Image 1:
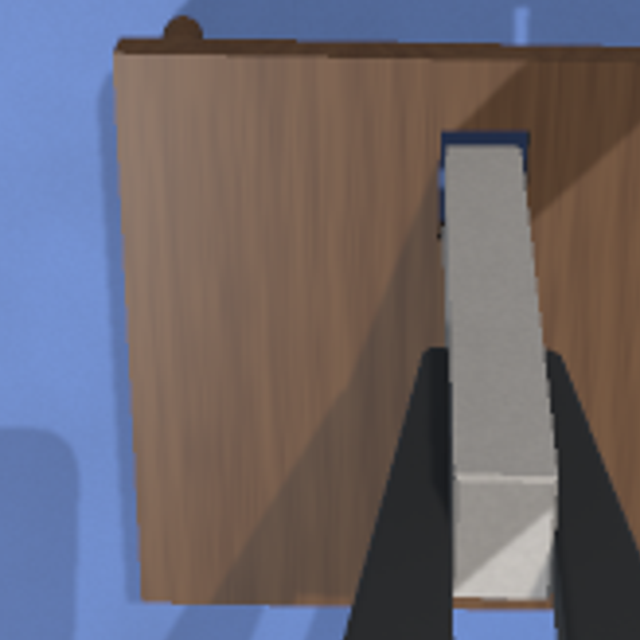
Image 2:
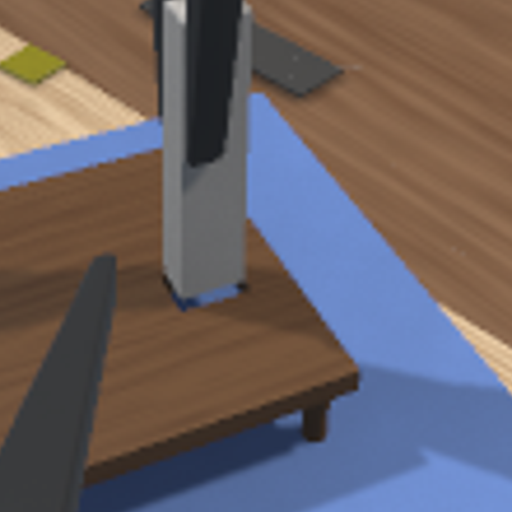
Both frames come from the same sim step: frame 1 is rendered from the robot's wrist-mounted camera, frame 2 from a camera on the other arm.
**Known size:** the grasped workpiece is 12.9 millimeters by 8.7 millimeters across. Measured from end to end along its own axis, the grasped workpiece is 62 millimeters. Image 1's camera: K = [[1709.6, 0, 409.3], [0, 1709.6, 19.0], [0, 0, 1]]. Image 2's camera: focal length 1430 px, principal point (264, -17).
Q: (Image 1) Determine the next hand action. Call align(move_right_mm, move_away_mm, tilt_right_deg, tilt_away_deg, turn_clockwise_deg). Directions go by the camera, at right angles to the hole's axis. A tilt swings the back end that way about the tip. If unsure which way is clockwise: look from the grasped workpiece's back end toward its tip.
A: align(0.3, -0.2, 0, 0, 0)
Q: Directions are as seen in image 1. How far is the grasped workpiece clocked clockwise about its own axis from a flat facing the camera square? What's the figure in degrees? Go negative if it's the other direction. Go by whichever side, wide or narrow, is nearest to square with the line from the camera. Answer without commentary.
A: 5
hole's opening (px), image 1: (483, 186)
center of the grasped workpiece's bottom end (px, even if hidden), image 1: (481, 194)
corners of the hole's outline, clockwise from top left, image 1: (440, 129), (530, 131), (525, 241), (437, 239)
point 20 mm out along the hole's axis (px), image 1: (489, 273)
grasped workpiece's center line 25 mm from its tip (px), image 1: (488, 307)
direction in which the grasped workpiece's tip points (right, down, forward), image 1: [0.01, -0.38, 0.93]
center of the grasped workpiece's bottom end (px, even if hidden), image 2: (203, 277)
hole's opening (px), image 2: (205, 283)
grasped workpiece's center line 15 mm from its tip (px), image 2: (204, 217)
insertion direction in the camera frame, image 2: [-0.03, 0.86, 0.51]
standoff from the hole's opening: 1 mm
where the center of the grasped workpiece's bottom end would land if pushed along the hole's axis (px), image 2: (203, 283)
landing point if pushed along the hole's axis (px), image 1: (481, 188)
